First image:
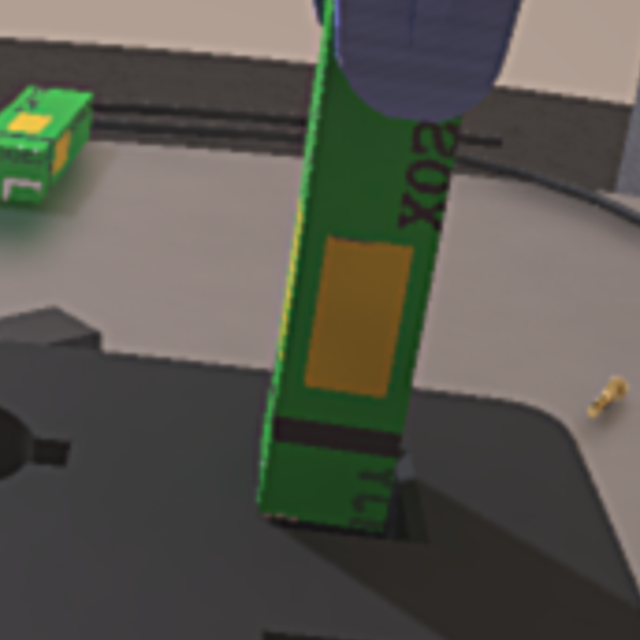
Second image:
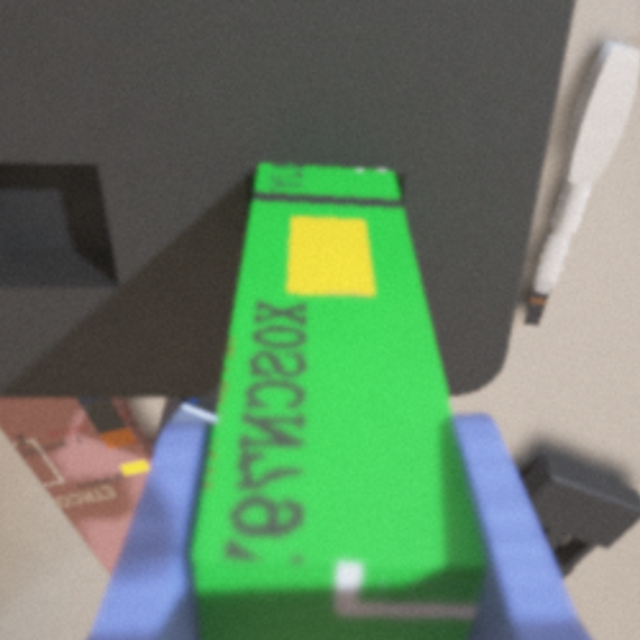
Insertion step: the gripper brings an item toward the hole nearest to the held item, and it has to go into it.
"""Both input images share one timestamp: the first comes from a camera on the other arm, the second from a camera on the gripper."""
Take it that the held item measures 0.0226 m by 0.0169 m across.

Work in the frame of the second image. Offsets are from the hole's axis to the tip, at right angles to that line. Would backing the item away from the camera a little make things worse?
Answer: No

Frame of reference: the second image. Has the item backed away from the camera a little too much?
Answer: No

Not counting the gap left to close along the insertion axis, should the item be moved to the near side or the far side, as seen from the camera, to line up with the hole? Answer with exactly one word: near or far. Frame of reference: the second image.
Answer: far

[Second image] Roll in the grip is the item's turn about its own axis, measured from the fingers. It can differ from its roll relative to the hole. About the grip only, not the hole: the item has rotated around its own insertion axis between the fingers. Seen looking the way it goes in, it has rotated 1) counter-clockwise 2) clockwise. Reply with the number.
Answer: 2

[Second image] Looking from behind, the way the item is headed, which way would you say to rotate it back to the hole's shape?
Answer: Counterclockwise.

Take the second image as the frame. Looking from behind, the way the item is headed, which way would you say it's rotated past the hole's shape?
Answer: Clockwise.

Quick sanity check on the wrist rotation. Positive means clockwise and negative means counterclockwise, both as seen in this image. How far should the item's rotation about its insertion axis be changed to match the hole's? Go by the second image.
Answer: -3°
